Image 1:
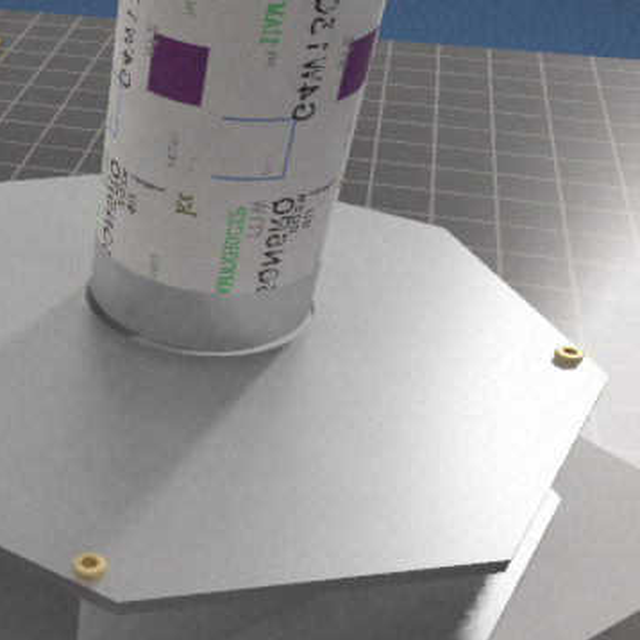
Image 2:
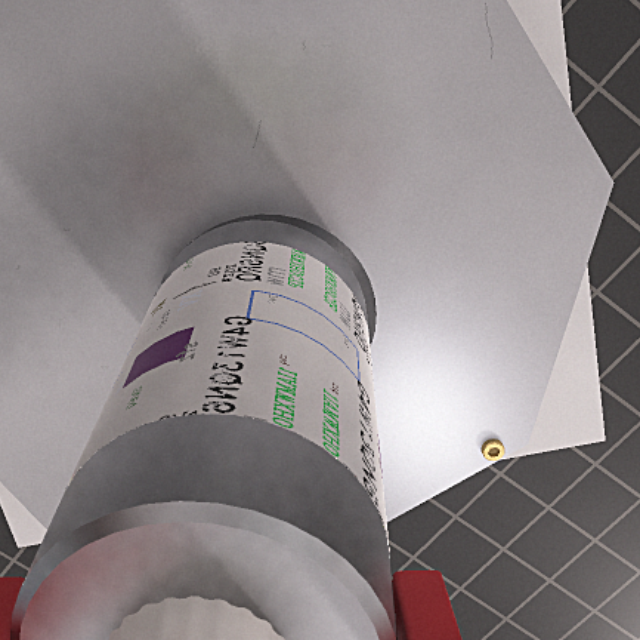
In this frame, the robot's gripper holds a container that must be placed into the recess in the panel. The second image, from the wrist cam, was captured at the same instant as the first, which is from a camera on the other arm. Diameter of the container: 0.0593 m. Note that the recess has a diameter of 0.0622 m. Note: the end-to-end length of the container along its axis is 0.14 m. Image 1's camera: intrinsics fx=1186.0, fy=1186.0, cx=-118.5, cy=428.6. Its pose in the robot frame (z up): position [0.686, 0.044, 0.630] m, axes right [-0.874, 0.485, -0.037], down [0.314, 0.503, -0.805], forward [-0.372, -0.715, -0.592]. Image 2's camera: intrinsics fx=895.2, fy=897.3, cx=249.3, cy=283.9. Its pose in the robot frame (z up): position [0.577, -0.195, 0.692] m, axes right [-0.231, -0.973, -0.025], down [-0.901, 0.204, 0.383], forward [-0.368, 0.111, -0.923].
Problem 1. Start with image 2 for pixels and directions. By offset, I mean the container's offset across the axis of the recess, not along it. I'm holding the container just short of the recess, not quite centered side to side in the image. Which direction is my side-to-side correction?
Rightward.
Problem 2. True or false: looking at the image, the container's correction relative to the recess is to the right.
True
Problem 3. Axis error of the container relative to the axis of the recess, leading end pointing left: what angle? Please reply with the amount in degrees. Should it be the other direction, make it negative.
-3
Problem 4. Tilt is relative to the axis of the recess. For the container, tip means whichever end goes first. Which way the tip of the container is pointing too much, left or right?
It points too much to the right.
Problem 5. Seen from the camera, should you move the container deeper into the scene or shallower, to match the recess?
Deeper
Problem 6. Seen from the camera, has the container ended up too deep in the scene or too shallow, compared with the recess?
Too shallow
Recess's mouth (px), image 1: (197, 295)
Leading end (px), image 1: (198, 293)
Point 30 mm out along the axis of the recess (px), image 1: (211, 196)
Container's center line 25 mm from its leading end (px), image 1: (211, 213)
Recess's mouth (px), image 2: (266, 318)
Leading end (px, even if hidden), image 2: (260, 318)
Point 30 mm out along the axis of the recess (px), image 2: (265, 368)
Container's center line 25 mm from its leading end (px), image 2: (253, 358)
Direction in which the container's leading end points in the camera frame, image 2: [0.08, -0.38, 0.92]
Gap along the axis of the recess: 1.7 mm
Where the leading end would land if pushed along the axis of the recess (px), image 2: (260, 315)
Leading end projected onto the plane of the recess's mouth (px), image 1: (197, 299)
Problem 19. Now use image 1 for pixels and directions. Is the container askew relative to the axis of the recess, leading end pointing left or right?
Left
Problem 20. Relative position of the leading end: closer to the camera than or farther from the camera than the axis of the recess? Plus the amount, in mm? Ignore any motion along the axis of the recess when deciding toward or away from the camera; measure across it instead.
1.9 mm closer
